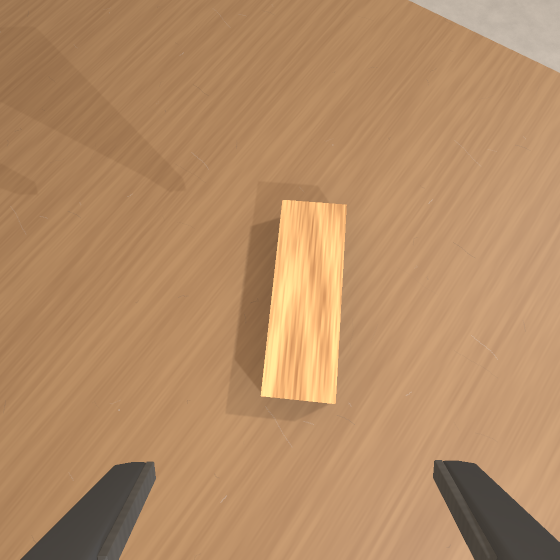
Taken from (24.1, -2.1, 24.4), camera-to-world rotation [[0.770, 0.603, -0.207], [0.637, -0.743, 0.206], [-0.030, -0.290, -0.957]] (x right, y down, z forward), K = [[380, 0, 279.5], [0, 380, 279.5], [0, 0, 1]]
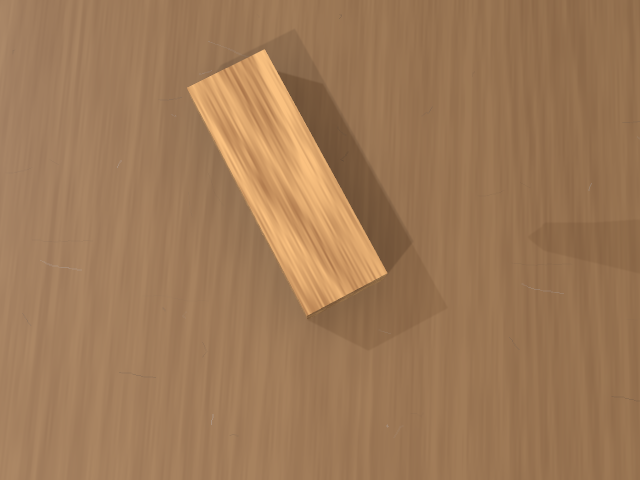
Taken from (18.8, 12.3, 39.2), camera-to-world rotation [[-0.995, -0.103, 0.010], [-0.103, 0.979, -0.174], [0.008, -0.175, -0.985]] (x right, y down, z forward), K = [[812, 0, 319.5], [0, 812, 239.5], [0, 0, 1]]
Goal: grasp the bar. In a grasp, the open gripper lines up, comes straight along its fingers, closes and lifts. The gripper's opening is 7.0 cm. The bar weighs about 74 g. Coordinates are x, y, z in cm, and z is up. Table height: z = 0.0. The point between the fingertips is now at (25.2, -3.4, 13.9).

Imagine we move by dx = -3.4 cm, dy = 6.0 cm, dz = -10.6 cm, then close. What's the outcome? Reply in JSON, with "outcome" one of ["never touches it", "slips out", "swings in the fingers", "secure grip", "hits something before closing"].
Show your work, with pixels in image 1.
Open fingertips: (251, 303) and (374, 301)
Their height above the table: 3.3 cm
Way in: clear.
Between the pads: nothing. They close 0.9 cm short of it.
Answer: {"outcome": "never touches it"}
